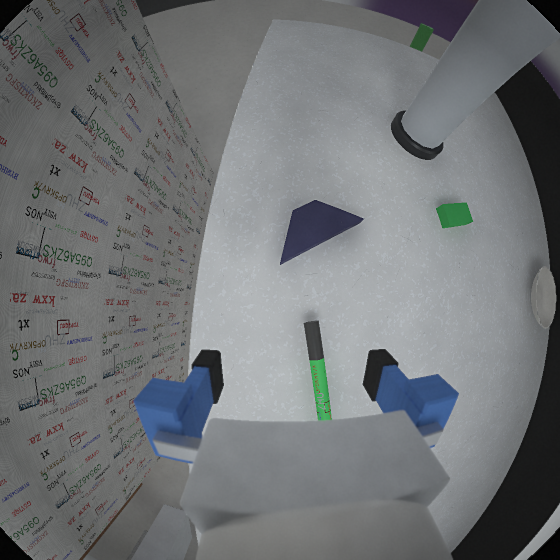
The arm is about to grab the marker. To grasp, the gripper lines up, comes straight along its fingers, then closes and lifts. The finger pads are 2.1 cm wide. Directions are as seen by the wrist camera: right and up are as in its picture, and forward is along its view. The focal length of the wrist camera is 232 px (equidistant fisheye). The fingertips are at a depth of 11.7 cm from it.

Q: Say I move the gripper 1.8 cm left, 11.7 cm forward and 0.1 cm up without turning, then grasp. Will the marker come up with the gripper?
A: No.
